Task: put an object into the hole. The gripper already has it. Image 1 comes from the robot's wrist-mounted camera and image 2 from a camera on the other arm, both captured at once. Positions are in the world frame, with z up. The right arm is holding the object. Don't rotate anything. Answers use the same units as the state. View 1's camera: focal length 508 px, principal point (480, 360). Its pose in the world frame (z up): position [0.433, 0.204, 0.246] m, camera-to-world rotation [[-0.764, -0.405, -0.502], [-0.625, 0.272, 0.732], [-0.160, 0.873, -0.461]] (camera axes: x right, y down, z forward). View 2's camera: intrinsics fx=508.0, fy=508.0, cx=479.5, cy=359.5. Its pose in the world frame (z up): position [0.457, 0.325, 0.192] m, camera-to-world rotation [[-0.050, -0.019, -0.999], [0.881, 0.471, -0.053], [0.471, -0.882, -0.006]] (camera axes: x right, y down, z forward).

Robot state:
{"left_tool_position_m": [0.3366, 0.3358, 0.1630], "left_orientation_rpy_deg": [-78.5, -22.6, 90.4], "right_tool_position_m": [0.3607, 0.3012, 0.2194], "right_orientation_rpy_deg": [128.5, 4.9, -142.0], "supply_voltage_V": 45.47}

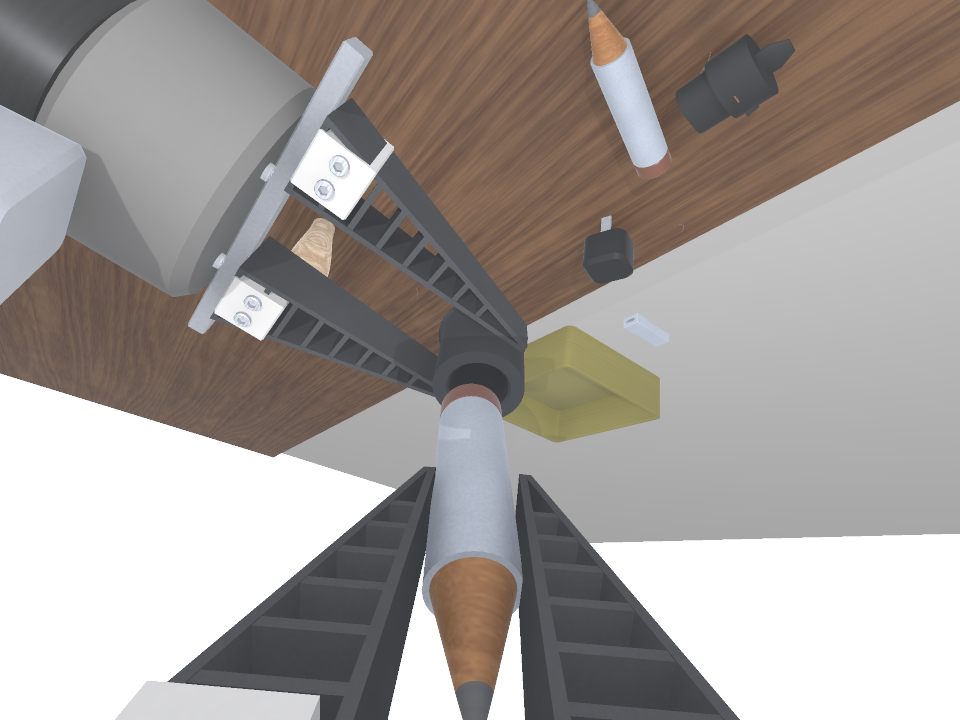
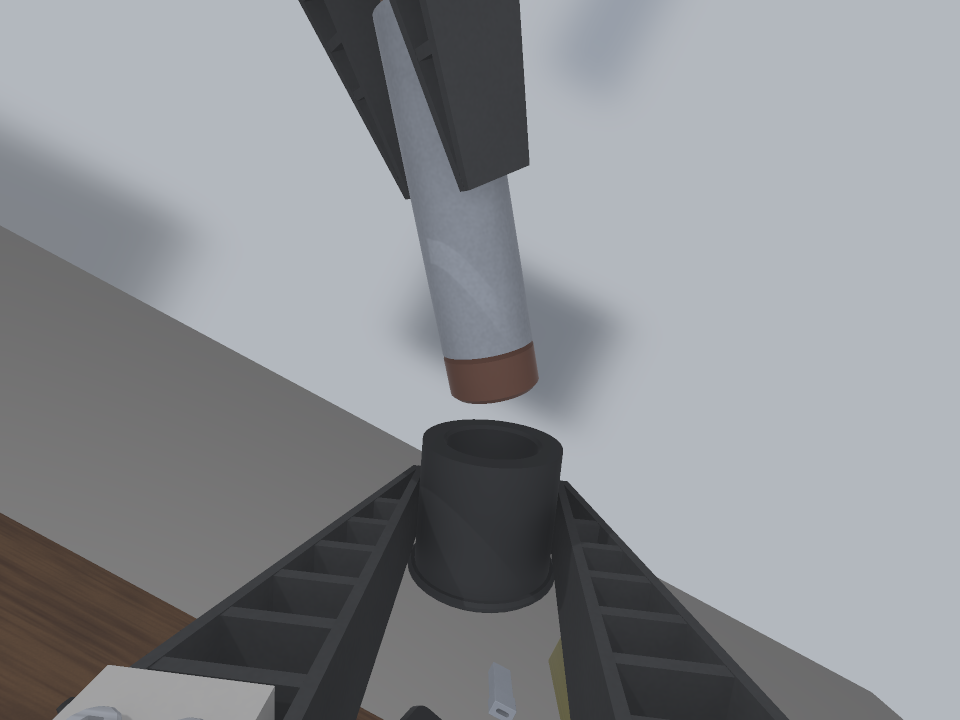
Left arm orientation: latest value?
[-78.5, -22.6, 90.4]
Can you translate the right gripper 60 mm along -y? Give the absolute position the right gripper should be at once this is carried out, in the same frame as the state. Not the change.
[0.3607, 0.2412, 0.2194]
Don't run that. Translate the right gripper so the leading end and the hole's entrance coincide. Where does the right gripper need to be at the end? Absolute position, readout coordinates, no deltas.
[0.3560, 0.3061, 0.2089]
